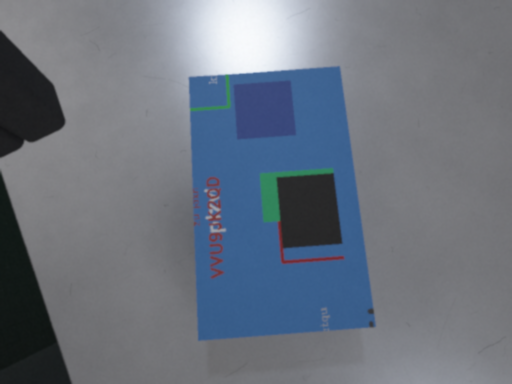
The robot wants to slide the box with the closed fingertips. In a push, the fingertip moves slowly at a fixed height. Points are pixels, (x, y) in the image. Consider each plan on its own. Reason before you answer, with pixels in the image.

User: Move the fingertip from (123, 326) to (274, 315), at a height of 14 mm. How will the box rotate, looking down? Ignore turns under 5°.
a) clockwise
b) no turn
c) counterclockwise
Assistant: Center of mass: (273, 196)
Looking along the push, its line passes 68 mm right of the center of mass.
Pushing on the right turns it counterclockwise.
Answer: c

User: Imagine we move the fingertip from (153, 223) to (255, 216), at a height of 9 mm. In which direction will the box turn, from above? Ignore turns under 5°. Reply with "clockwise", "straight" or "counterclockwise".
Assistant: Center of mass: (273, 196)
Looking along the push, its line passes 11 mm right of the center of mass.
Pushing on the right turns it counterclockwise.
Answer: counterclockwise

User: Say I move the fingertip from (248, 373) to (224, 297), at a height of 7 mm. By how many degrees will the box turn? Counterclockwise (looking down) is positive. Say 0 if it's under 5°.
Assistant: Center of mass: (273, 196)
Looking along the push, its line passes 48 mm left of the center of mass.
Pushing on the left turns it clockwise.
Answer: -10

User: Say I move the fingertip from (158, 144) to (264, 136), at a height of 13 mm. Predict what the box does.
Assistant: Center of mass: (273, 196)
Looking along the push, its line passes 38 mm left of the center of mass.
Pushing on the left turns it clockwise.
Answer: It slides, and turns clockwise by about 25° (seen from above).

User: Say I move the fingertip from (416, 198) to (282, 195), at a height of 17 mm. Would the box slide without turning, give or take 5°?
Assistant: Center of mass: (273, 196)
The line of the push goes through the center of mass.
That leaves almost no lever to turn it.
Answer: Yes

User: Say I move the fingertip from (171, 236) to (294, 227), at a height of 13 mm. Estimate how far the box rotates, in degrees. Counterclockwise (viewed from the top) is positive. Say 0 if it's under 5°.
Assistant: Center of mass: (273, 196)
Looking along the push, its line passes 19 mm right of the center of mass.
Pushing on the right turns it counterclockwise.
Answer: 28
